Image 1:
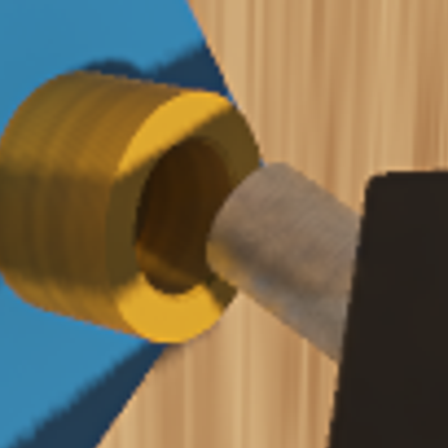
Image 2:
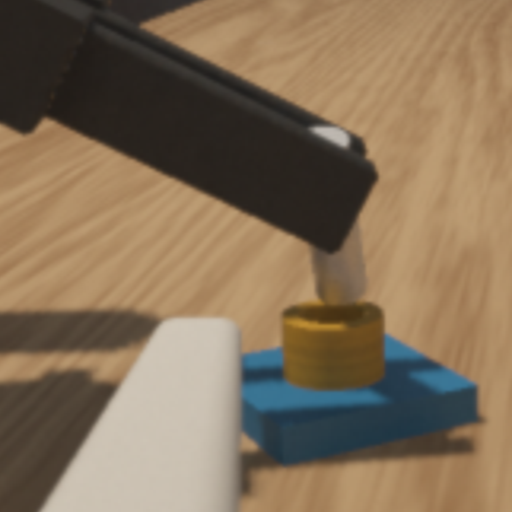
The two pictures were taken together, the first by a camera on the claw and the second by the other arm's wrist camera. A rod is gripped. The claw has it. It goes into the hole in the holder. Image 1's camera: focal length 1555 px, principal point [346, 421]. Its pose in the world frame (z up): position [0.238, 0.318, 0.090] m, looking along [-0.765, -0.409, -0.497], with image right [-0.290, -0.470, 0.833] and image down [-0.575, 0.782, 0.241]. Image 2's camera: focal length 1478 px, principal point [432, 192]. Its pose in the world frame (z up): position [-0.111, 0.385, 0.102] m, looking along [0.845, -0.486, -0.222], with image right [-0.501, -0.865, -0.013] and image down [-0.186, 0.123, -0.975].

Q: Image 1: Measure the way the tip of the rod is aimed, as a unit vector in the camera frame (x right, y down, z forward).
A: [-0.74, -0.57, 0.34]
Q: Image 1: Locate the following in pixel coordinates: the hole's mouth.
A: [189, 219]
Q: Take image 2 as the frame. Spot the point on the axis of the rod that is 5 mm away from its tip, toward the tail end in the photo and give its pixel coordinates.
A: [338, 269]
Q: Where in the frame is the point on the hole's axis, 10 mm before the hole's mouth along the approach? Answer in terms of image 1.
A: [286, 241]
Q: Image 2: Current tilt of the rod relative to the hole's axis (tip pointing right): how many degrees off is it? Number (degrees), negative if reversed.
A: 5
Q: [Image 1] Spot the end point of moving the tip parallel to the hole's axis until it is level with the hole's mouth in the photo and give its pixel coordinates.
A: [203, 208]
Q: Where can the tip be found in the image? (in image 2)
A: [341, 289]
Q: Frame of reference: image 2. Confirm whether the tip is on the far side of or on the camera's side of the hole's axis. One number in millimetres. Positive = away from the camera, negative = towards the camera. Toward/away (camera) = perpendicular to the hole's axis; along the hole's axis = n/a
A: 0.3
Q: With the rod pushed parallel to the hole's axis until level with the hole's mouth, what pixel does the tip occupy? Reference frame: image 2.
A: [342, 312]
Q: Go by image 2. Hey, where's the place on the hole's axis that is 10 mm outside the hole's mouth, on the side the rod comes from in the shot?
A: [331, 266]
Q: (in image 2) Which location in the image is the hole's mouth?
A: [332, 313]
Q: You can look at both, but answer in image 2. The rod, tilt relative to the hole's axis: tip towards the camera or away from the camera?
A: away
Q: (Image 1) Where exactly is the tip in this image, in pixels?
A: [252, 218]
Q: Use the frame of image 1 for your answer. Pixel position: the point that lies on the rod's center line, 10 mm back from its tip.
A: [341, 283]
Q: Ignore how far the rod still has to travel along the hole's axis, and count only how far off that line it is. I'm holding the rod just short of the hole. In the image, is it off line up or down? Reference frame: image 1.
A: up
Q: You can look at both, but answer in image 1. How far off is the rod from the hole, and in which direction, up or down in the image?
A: 1.2 mm up
